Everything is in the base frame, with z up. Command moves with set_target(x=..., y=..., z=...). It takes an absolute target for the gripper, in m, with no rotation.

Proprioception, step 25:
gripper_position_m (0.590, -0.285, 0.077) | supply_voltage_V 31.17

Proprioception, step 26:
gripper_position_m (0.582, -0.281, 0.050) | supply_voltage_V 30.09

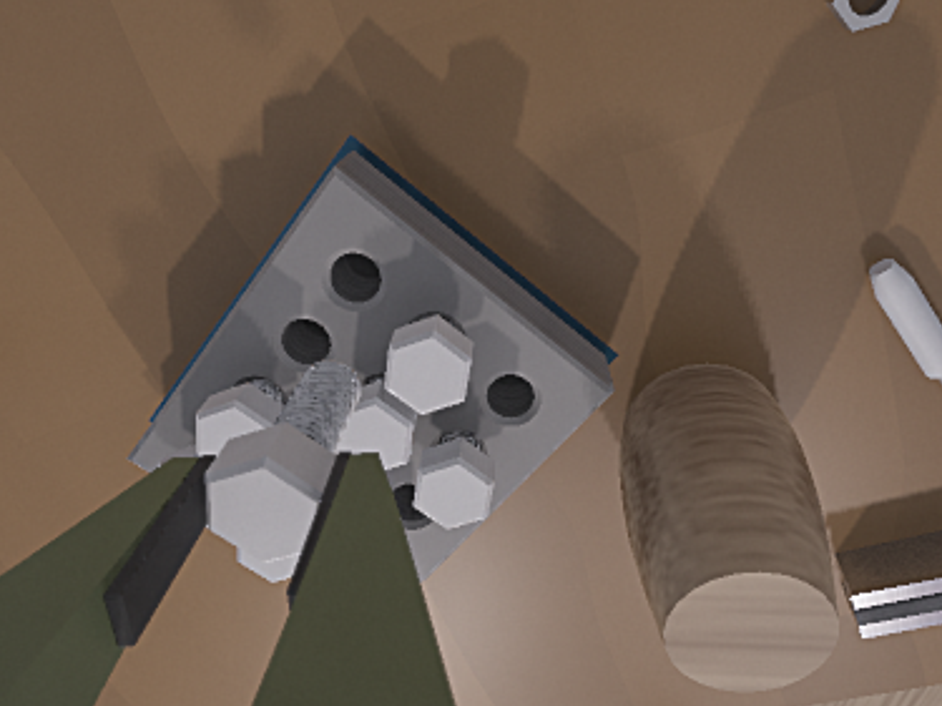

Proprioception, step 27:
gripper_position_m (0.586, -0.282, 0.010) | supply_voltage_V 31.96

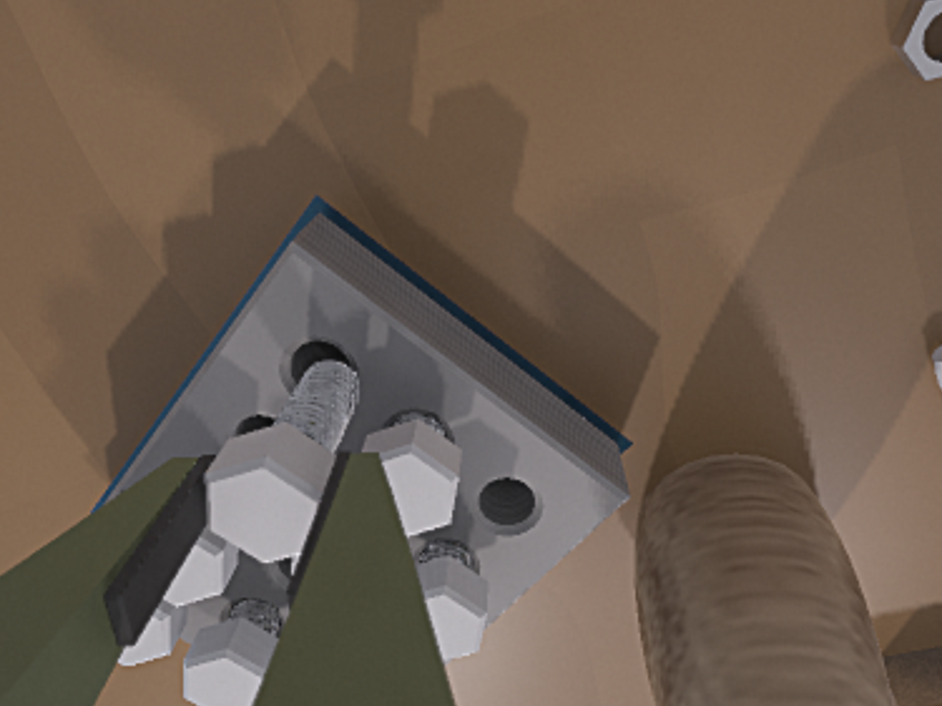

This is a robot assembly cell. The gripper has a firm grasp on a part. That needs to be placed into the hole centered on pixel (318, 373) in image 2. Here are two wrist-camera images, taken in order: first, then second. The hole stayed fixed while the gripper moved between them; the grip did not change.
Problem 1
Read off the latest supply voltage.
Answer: 31.96 V

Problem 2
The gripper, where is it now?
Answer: (0.586, -0.282, 0.010)
